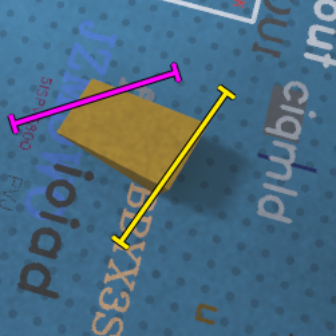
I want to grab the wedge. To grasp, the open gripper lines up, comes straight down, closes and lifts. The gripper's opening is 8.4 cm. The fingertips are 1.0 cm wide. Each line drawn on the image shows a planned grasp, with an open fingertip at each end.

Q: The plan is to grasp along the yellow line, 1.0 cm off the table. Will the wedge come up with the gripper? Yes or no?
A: Yes
